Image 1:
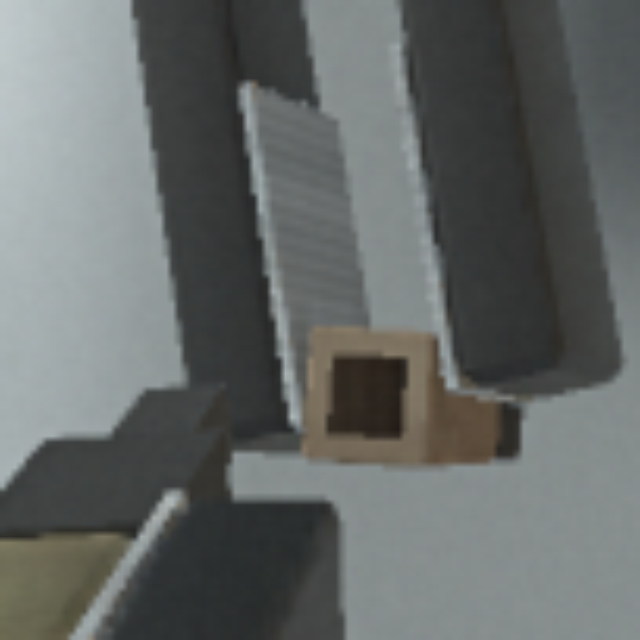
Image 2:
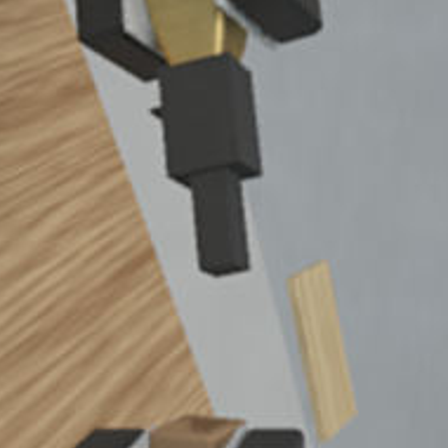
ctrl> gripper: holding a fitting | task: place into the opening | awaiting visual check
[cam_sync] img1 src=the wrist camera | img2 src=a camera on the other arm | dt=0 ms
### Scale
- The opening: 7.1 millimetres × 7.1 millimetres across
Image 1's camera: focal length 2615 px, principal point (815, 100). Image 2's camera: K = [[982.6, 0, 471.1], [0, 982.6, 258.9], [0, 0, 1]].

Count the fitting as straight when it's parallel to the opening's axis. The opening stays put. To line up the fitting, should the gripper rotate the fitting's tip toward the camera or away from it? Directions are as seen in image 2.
Rotate the tip 22° away from the camera.
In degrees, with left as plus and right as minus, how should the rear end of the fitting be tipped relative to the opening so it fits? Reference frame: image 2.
-4°
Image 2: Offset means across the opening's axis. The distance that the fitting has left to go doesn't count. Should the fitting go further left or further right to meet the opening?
left
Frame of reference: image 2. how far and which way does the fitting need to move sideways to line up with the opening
4 mm left
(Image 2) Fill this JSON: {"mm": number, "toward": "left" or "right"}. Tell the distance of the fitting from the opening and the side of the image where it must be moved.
{"mm": 4, "toward": "left"}
